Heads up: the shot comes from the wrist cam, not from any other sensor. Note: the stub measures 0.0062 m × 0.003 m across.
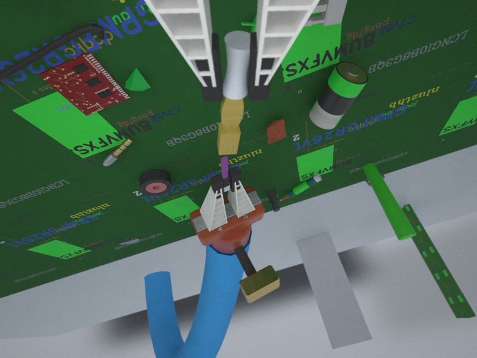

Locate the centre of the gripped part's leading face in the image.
(227, 149)
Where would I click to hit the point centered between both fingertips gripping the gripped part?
(235, 93)
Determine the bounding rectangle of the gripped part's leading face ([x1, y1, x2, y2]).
[217, 143, 237, 155]
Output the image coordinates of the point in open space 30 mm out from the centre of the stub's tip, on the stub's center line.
(223, 137)
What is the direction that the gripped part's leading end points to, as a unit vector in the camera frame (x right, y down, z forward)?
[-0.11, 0.49, 0.87]
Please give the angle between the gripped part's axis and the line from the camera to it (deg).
35
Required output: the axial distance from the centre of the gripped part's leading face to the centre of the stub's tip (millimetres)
43.0
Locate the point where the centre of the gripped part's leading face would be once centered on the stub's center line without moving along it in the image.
(222, 126)
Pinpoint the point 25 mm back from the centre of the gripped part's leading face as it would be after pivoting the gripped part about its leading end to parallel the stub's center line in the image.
(226, 125)
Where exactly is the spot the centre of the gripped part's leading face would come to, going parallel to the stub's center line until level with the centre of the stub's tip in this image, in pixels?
(228, 178)
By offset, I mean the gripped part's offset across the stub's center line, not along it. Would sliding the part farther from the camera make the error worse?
No
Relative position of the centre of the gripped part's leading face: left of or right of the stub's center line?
right
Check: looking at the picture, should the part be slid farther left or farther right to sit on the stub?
Farther left
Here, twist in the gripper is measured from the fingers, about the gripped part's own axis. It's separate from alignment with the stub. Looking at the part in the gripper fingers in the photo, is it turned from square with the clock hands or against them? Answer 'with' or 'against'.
against
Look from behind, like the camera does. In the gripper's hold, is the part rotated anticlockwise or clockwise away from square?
It's rotated anticlockwise by 8 degrees.
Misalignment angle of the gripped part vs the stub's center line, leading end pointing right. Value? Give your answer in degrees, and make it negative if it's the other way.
-5
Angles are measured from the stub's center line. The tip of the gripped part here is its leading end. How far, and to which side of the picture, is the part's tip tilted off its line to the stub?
5° to the left
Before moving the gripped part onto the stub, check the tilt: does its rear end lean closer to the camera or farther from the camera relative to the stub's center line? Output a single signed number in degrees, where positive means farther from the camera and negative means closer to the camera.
2
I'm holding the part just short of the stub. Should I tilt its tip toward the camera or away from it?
Away from the camera.
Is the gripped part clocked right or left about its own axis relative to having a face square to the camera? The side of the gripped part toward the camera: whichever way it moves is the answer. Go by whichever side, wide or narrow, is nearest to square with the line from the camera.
right
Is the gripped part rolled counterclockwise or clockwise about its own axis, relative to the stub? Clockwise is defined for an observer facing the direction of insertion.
clockwise
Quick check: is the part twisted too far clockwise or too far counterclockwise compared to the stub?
clockwise
